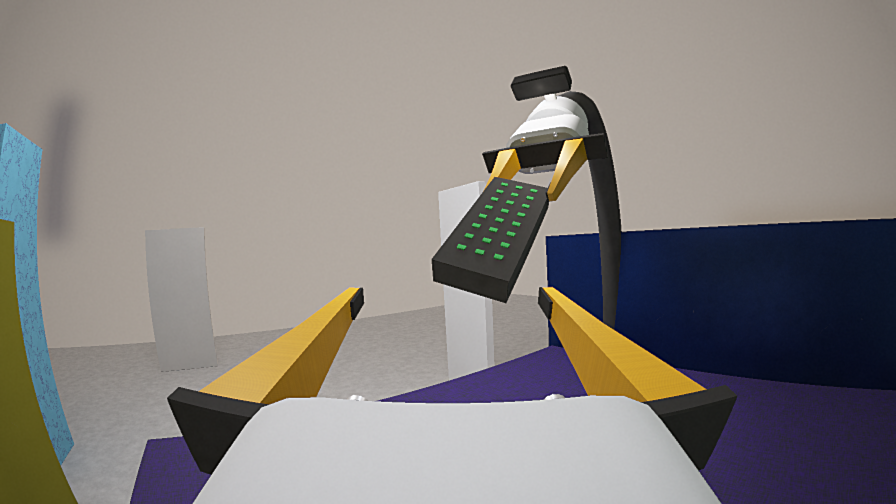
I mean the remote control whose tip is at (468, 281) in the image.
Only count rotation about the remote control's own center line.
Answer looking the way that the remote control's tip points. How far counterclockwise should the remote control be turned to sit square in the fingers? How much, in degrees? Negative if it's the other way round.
-20
